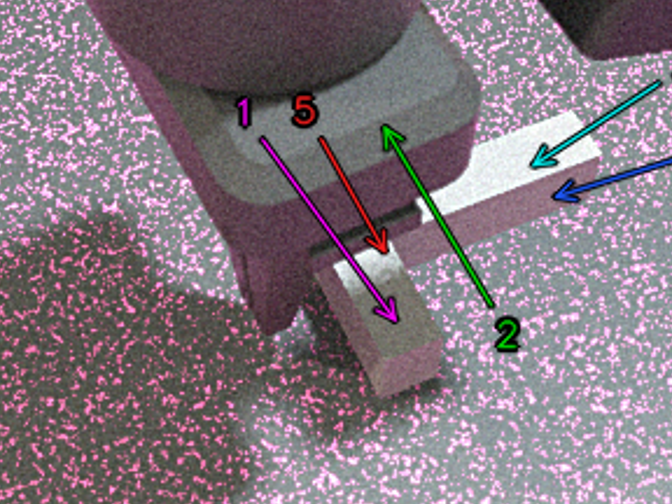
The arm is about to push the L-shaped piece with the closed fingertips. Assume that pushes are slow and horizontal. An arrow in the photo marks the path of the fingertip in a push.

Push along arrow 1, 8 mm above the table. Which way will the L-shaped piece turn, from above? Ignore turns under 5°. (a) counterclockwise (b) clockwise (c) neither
a
